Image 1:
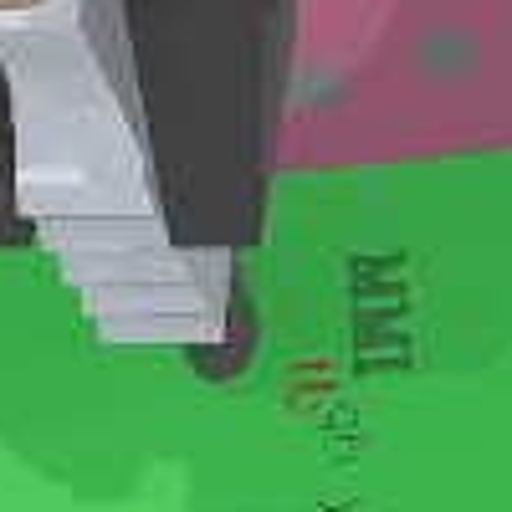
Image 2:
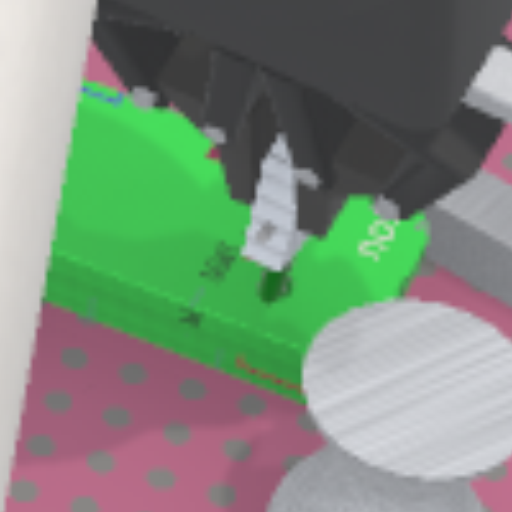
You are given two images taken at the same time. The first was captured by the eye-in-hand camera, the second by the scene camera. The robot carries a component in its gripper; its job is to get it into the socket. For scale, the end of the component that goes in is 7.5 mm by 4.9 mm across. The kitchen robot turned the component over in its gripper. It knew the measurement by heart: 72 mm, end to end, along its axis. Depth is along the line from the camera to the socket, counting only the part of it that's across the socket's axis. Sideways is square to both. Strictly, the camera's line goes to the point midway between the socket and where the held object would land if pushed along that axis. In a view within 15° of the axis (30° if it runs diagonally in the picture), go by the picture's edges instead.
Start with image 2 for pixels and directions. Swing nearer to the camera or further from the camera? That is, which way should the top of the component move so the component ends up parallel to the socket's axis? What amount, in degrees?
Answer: nearer, 2°
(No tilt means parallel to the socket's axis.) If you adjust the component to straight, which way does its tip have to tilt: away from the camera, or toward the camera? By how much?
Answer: Away from the camera, 2 degrees
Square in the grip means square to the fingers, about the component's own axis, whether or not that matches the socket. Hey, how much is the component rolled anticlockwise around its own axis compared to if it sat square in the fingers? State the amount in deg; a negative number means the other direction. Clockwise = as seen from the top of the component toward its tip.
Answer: 0
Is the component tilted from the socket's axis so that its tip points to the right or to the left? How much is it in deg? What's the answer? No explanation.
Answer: left, 1°
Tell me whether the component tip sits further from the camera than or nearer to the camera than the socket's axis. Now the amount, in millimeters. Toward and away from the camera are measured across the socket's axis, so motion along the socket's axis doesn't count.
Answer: nearer, 2.8 mm
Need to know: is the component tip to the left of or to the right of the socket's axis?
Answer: left
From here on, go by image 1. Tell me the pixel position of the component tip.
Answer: (219, 292)
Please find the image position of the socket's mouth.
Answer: (219, 329)
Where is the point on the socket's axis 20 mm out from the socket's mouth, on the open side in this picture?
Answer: (165, 210)
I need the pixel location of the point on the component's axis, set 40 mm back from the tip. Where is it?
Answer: (94, 40)
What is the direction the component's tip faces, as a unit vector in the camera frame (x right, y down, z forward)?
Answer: [0.03, 0.41, 0.91]
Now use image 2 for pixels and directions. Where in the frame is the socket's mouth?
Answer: (277, 285)
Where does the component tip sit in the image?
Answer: (271, 293)
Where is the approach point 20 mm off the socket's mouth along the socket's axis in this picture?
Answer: (294, 209)
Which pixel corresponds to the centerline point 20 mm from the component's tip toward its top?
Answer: (290, 216)
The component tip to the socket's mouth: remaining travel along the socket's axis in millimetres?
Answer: 0.3 mm
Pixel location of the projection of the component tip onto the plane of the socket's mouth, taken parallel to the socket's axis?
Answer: (270, 294)
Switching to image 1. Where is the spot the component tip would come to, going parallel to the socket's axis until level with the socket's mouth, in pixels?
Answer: (220, 294)
